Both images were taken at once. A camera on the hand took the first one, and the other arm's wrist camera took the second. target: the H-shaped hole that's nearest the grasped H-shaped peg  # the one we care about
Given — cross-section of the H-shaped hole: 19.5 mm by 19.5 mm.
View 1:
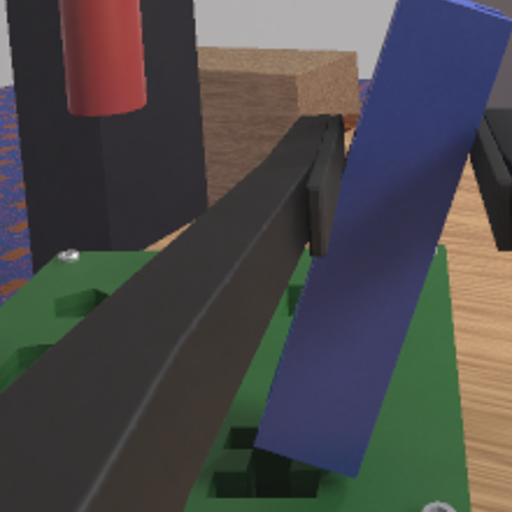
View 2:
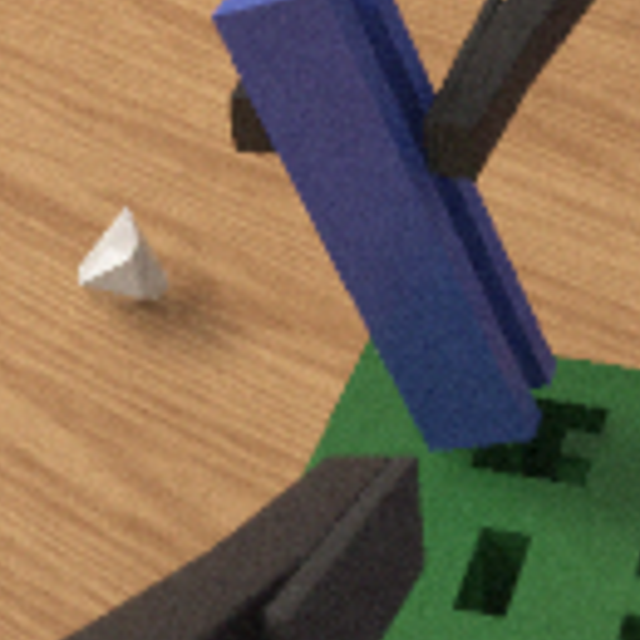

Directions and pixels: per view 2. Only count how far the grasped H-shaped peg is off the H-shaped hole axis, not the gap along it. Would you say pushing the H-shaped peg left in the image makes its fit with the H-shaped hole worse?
Yes
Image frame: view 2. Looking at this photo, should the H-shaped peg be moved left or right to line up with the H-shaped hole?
It should be moved right.
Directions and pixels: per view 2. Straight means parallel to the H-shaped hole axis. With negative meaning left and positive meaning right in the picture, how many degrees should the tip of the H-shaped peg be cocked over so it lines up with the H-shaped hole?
-20°
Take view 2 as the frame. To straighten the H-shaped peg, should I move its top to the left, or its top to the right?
Top to the right
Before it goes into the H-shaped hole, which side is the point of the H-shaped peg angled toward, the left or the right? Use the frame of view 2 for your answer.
It's angled toward the right.
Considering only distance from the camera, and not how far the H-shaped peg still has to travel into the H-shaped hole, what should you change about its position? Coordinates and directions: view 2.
Move it closer to the camera
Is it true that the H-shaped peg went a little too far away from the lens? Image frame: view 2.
Yes
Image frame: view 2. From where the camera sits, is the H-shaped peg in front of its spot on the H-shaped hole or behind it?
behind
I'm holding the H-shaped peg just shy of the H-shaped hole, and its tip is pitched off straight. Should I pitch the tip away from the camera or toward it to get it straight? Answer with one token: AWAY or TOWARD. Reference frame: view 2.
AWAY
